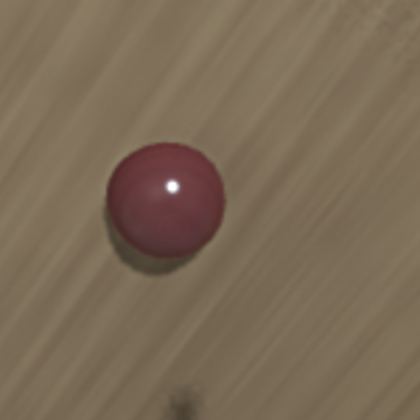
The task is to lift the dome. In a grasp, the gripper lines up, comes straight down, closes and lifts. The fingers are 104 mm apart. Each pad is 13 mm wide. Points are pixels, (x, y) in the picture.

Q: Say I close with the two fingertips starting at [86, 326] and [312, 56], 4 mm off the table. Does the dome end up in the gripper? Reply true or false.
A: true
